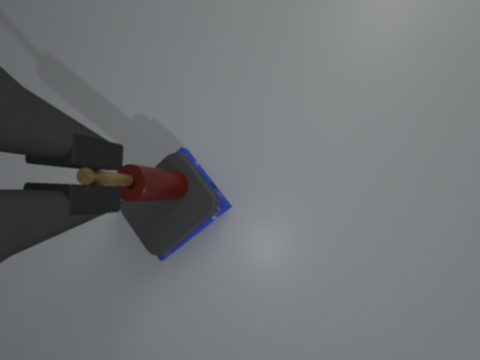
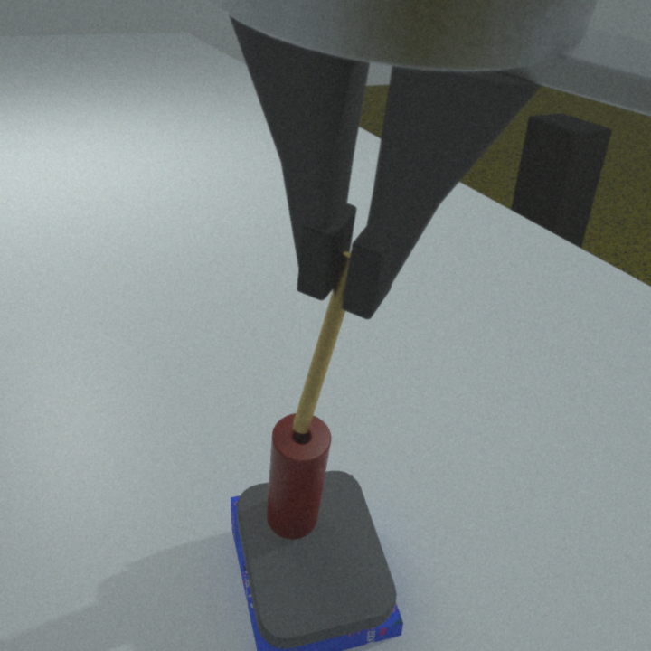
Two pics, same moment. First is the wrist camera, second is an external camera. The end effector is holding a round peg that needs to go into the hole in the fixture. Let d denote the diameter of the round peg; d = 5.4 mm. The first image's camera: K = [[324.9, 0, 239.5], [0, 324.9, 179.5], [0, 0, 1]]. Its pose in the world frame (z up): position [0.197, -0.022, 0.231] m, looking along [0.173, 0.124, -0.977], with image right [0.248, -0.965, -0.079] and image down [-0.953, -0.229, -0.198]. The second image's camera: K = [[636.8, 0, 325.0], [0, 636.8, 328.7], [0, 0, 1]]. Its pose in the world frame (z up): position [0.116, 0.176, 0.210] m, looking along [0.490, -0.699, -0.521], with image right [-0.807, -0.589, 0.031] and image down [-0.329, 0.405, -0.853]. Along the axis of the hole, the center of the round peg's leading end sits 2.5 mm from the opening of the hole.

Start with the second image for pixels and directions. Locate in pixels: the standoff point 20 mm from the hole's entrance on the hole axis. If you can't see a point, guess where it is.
(306, 396)
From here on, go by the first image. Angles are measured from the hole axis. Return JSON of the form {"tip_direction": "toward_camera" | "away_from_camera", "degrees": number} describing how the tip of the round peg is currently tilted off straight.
{"tip_direction": "away_from_camera", "degrees": 22}
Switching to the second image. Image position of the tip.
(300, 428)
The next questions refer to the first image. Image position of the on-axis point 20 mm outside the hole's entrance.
(102, 181)
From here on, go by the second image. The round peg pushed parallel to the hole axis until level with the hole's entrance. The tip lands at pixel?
(299, 432)
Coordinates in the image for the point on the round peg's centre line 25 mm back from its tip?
(320, 360)
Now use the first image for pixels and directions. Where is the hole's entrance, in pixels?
(129, 182)
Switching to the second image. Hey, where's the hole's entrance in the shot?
(301, 435)
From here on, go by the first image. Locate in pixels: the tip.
(127, 180)
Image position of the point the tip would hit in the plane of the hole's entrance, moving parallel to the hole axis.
(130, 180)
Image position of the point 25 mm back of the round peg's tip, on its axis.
(114, 179)
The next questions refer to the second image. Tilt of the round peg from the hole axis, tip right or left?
left
